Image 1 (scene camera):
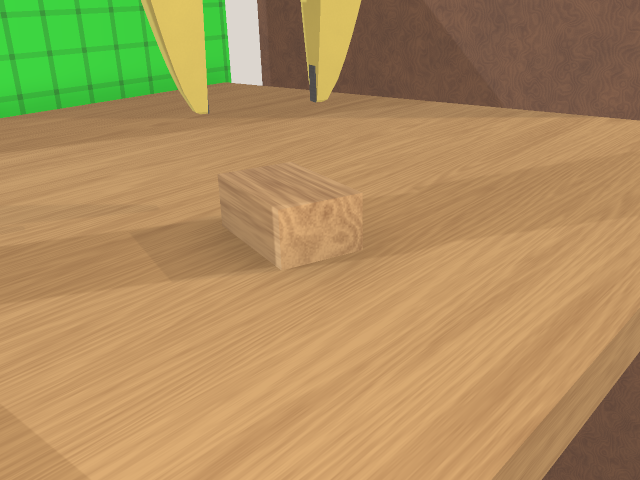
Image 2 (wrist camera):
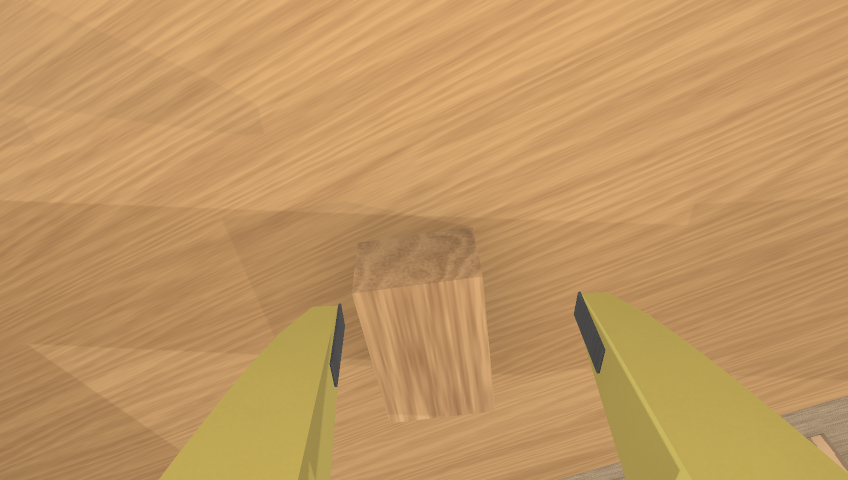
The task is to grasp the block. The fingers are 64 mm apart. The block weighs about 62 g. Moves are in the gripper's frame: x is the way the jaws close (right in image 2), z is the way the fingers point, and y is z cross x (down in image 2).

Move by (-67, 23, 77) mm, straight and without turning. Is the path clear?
No

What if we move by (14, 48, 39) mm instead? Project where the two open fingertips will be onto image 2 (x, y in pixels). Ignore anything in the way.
(402, 330) and (565, 322)
